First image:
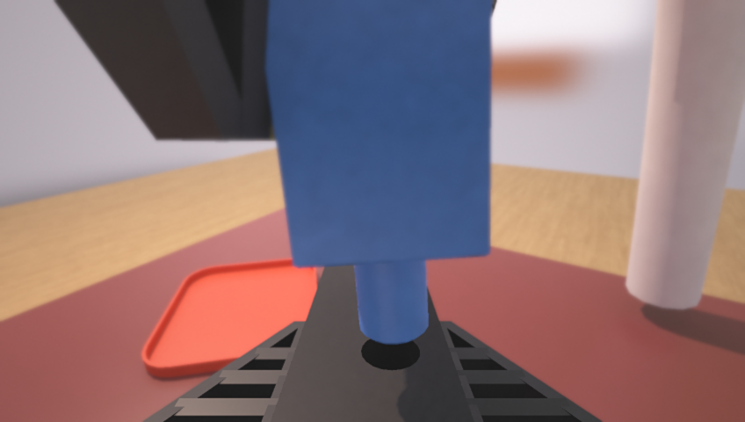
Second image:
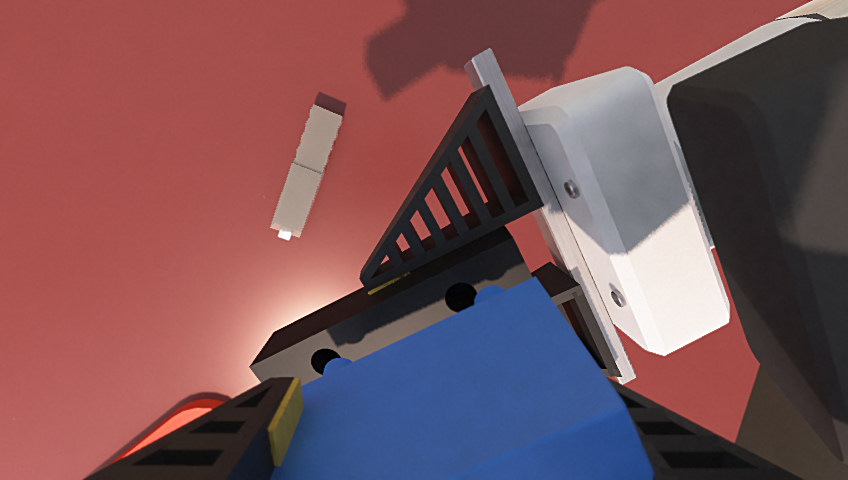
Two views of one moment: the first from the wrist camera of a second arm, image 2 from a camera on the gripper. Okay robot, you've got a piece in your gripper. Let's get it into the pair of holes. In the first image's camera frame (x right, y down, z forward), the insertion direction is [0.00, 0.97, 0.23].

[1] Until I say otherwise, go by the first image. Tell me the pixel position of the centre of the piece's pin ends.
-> (388, 261)
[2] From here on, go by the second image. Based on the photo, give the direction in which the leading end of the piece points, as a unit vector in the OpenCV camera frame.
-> [-0.04, -0.35, 0.94]
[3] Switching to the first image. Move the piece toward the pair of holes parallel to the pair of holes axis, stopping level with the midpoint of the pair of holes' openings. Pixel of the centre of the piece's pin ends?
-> (388, 306)
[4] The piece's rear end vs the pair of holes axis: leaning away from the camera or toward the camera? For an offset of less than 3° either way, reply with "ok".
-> ok
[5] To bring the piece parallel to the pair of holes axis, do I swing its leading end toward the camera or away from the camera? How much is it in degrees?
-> Toward, 1°
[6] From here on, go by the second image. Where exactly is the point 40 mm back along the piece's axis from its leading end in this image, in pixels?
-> (420, 472)
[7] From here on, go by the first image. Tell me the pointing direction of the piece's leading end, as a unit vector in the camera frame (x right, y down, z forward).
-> [0.07, 0.97, 0.24]
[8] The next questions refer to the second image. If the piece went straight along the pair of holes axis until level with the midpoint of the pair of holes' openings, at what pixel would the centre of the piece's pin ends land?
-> (415, 318)
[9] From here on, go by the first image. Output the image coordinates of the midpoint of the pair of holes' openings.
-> (385, 289)
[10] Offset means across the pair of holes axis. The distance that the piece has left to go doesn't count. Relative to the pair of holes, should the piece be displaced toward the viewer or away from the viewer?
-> Away from the viewer
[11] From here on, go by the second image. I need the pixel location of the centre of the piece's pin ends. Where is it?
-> (414, 336)
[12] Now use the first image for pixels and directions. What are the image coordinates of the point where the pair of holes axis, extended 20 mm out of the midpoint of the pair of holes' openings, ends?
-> (386, 198)
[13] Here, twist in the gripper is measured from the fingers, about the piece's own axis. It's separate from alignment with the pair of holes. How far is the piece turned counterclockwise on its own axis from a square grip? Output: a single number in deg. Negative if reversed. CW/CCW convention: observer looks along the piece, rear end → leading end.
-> 26
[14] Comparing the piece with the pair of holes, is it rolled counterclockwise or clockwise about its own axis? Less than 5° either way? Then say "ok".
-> ok
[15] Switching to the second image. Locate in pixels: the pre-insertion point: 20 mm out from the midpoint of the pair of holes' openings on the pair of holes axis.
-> (385, 373)
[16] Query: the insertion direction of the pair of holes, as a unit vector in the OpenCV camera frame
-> [0.01, -0.29, 0.96]
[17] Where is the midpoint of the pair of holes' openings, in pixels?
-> (392, 331)
